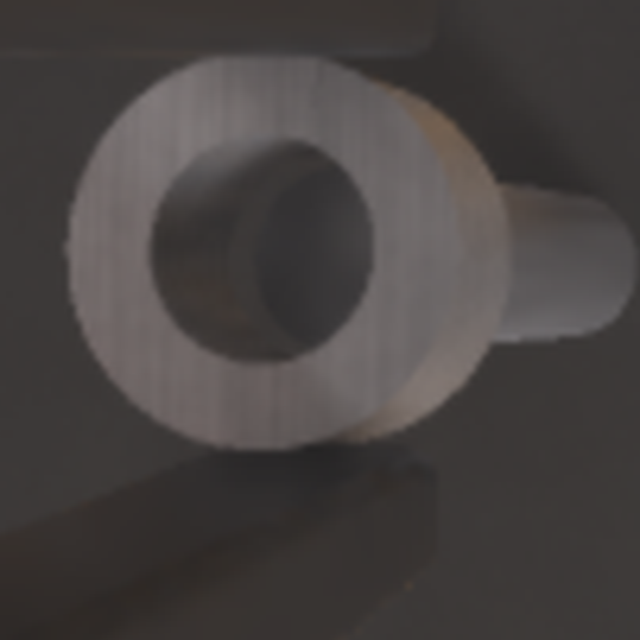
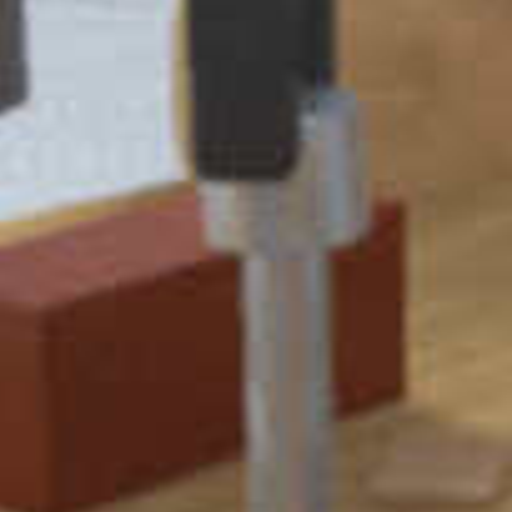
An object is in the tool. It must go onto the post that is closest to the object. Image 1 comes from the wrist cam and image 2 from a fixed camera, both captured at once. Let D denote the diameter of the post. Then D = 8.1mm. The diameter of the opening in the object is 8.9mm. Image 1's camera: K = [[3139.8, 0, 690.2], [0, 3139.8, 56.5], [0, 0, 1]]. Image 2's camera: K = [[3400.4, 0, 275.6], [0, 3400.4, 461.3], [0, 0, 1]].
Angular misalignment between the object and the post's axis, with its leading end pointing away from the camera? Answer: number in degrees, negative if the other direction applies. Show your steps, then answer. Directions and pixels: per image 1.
If it were straight, the object would be seen about 16° from end-on
It's seen about 13° from end-on
Its tail end leans 16 - 13 = 3° nearer to the camera, so its leading end points further from the camera
Answer: 3
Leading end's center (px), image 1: x=332, y=259
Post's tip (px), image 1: x=346, y=259
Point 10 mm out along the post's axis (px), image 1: x=275, y=258
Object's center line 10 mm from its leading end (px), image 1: x=273, y=250
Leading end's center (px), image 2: x=288, y=232
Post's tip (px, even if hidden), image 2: x=286, y=243
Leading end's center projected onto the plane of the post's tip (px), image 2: x=289, y=243
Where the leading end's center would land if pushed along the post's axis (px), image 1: x=340, y=259
